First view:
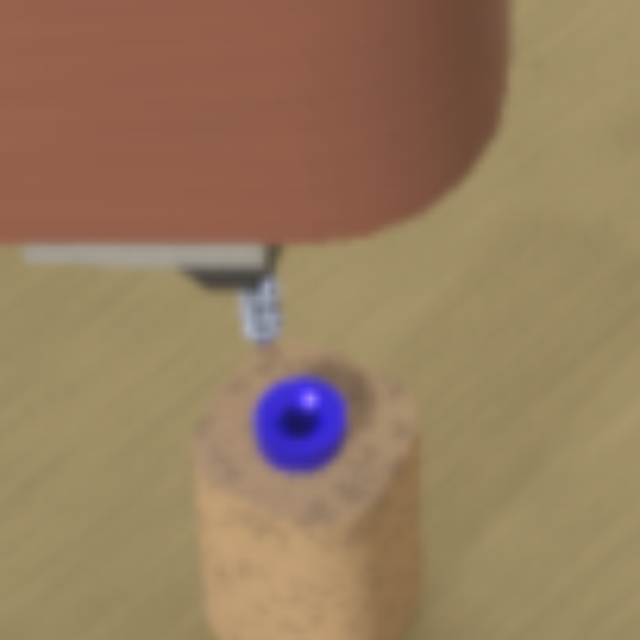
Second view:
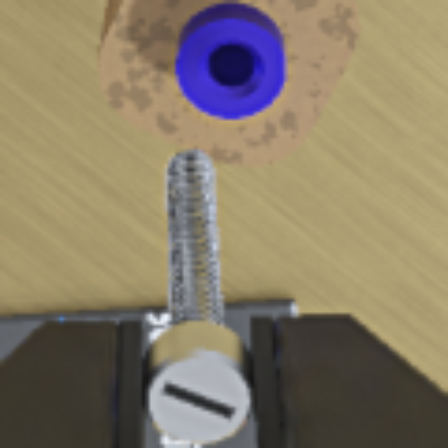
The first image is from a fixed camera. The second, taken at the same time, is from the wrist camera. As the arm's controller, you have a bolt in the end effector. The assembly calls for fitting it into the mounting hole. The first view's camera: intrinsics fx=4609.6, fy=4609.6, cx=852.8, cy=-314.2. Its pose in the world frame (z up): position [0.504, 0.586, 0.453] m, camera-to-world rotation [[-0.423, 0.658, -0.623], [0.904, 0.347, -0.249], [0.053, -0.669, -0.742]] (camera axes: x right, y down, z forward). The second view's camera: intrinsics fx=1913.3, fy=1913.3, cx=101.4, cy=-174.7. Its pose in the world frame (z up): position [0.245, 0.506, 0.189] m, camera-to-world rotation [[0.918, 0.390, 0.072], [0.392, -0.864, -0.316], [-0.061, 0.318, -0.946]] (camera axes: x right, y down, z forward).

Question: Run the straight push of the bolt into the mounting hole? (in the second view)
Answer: Not yet. Tilt the bolt's back end 2.1° left, pivoting on its tip. Move the bolt 3.4 mm right and 3.7 mm closer to the camera. Then push it straight in.
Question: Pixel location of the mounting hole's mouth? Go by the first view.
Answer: (300, 416)
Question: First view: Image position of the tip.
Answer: (263, 328)
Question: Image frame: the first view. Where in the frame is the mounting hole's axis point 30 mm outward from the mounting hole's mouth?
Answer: (289, 252)
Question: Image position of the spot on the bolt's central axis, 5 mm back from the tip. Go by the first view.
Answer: (260, 303)
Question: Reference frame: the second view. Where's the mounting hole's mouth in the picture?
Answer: (231, 69)
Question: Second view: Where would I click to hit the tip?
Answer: (190, 168)
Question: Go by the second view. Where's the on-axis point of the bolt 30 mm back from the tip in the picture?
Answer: (198, 389)
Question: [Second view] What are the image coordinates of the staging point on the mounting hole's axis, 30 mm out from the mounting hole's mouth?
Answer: (232, 250)
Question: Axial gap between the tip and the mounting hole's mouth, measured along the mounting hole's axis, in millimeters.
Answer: 11.0 mm
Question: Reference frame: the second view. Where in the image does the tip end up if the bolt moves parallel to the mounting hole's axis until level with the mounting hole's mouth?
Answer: (192, 107)
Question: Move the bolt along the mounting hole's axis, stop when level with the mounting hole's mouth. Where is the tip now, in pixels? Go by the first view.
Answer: (268, 387)
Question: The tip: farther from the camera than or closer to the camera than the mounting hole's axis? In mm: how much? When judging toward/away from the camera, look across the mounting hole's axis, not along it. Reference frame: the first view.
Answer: farther, 3.9 mm
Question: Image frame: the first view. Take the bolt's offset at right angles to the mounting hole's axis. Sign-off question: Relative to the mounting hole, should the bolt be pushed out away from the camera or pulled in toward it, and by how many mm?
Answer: In toward the camera, 3.9 mm
